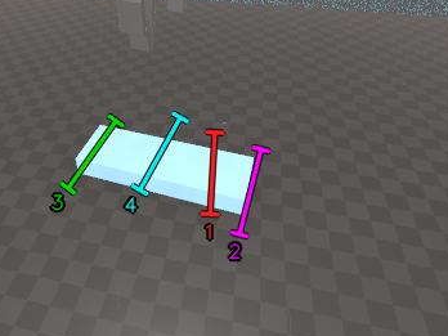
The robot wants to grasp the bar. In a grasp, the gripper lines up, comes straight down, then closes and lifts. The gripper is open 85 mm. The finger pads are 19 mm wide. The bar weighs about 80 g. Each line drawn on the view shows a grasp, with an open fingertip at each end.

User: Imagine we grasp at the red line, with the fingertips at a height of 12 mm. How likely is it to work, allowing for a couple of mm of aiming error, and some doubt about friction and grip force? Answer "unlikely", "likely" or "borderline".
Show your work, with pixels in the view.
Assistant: Open fingertips: [210, 214] and [214, 132]
Way in: clear.
The fingers overlap it by 4 mm from their tips.
Width at the pads: 45 mm
Once gripped, the pads press on it about 5° from head-on.
Weight: about 80 g
Center of mass: [164, 165], 38 mm horizontally from the middle of where it's gripped
The pads can hold that.
Answer: likely
